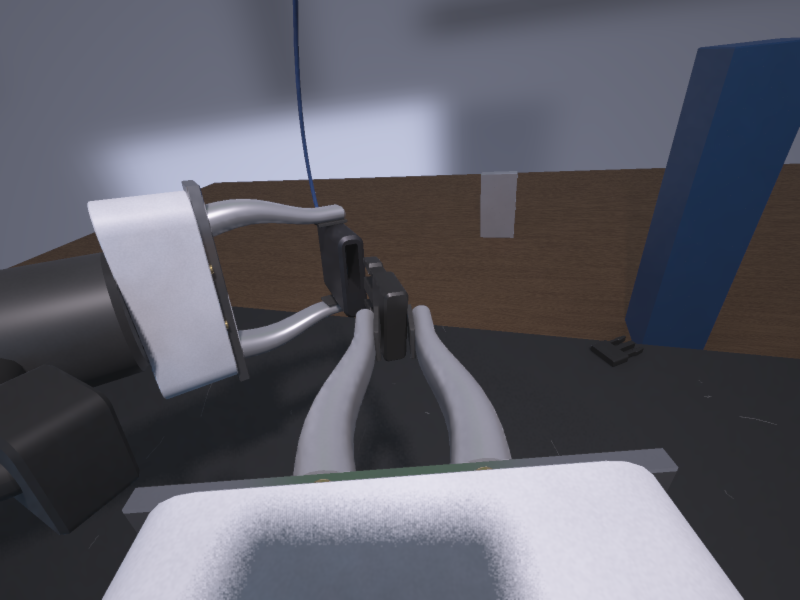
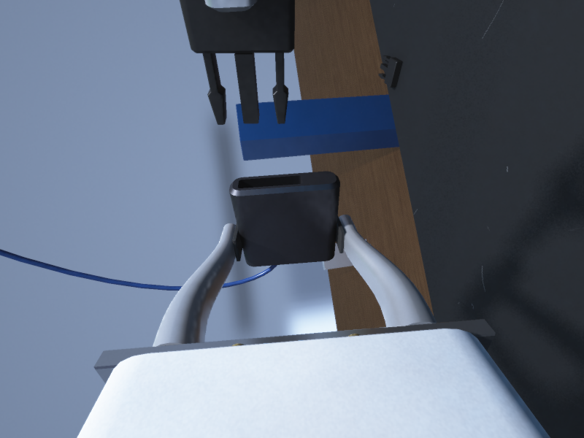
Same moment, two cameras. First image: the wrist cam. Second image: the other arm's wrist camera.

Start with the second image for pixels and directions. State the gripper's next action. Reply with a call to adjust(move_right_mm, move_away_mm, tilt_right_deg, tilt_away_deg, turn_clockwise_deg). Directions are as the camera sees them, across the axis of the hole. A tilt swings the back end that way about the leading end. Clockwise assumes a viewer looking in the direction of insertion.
adjust(4.5, -0.2, -2, 8, -1)
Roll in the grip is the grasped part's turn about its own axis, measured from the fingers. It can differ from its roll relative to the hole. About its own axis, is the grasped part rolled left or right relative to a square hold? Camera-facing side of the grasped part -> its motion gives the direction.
left
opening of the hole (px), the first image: (353, 269)
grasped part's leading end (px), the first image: (370, 280)
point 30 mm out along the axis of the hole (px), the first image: (371, 288)
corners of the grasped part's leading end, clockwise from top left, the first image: (362, 257), (376, 256), (377, 302), (364, 304)
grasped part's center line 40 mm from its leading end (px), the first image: (392, 321)
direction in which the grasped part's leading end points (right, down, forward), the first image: [-0.30, -0.48, 0.83]
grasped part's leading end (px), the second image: (251, 119)
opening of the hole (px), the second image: (270, 181)
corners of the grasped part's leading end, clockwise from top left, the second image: (219, 116), (284, 115), (285, 123), (217, 124)
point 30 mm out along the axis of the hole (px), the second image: (262, 118)
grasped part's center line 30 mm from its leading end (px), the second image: (242, 32)
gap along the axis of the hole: 30 mm
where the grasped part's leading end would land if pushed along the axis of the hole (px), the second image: (260, 182)
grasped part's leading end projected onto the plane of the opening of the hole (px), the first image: (352, 261)
